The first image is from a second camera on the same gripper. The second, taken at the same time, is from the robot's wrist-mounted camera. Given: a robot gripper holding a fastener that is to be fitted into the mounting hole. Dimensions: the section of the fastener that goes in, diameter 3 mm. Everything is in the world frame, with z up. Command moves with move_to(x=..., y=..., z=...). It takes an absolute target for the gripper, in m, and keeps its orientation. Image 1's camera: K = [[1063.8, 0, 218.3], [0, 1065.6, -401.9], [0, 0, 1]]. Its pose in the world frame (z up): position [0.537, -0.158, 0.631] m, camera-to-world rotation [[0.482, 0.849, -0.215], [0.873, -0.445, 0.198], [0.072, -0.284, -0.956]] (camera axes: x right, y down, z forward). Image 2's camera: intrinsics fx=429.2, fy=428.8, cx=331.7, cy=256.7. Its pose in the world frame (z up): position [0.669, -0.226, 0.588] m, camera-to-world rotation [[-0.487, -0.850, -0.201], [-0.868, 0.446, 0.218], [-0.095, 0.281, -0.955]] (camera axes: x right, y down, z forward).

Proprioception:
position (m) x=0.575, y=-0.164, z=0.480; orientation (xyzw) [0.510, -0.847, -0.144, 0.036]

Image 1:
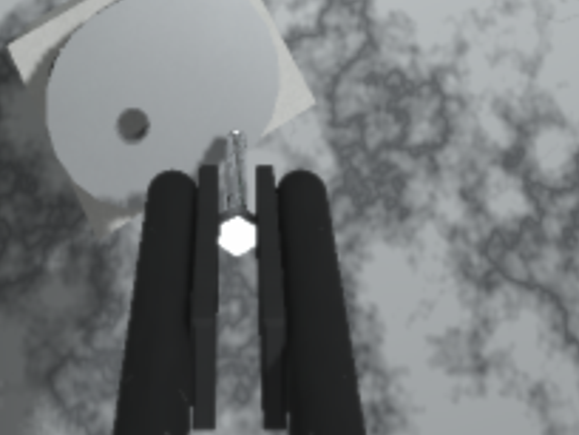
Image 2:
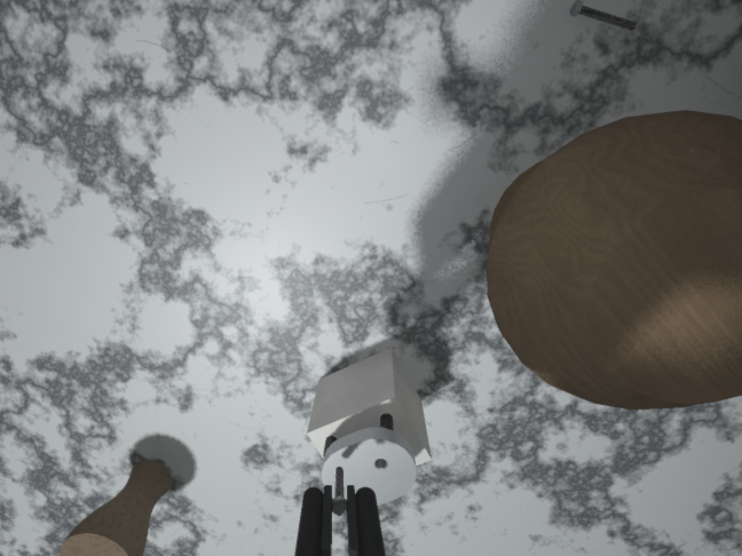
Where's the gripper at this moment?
x=0.575, y=-0.164, z=0.480
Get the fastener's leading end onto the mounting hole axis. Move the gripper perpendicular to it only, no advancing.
move_to(x=0.567, y=-0.177, z=0.480)
